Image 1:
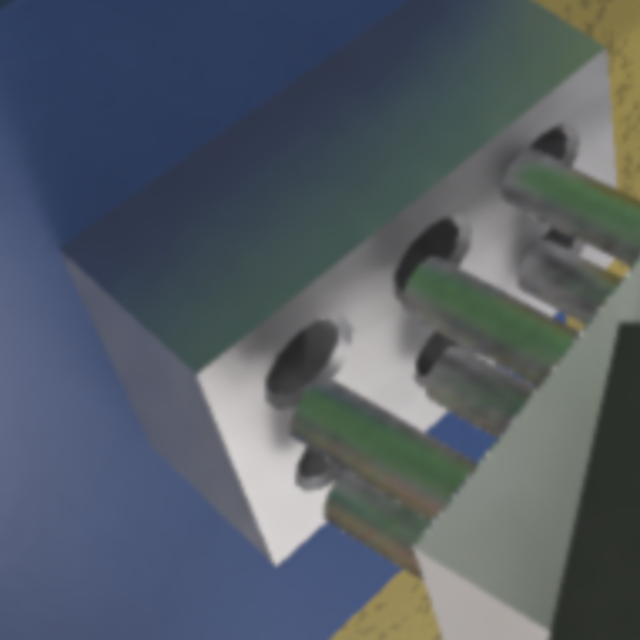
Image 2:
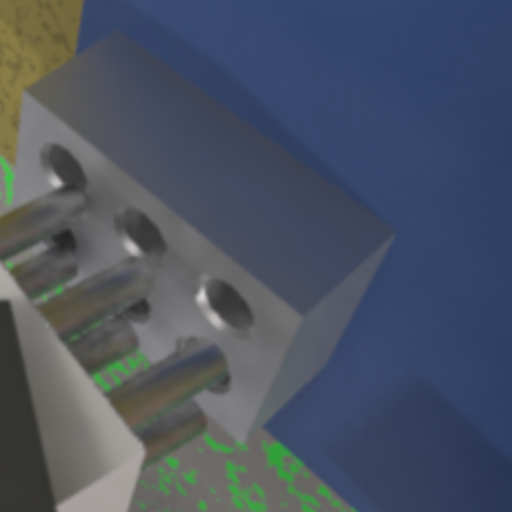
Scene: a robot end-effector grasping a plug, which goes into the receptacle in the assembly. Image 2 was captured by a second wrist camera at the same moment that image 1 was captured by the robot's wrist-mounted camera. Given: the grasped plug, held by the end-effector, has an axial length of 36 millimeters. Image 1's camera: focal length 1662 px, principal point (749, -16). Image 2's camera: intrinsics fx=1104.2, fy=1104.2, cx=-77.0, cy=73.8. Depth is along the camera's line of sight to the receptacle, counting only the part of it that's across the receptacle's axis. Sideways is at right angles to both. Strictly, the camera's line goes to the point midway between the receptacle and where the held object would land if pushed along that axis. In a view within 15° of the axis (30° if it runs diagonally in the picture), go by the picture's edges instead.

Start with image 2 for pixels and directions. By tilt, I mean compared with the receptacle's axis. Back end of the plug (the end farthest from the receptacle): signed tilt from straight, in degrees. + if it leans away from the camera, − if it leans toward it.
3°
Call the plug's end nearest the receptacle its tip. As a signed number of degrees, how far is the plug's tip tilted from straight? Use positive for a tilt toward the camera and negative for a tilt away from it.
+3°
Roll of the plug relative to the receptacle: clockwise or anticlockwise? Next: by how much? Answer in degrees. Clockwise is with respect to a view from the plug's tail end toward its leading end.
1° anticlockwise
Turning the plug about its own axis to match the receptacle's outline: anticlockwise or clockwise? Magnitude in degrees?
1° clockwise
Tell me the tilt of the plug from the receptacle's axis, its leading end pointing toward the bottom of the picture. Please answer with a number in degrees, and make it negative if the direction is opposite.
9
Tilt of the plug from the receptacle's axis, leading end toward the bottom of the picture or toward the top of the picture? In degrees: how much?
9° down
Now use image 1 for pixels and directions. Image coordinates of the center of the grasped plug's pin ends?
(433, 330)
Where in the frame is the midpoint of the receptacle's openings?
(442, 304)
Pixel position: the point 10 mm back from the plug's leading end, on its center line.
(540, 389)
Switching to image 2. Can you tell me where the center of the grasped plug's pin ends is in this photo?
(133, 304)
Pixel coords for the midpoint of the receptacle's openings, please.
(132, 266)
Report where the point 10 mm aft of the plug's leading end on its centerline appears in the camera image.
(62, 343)
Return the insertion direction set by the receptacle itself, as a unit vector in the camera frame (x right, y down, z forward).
[0.77, -0.46, 0.45]
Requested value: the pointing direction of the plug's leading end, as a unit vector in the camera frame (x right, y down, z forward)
[0.86, -0.37, 0.36]
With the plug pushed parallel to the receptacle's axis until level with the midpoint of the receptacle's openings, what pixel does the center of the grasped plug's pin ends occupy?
(147, 292)
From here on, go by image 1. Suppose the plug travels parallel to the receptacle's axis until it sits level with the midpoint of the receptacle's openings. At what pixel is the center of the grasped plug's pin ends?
(412, 312)
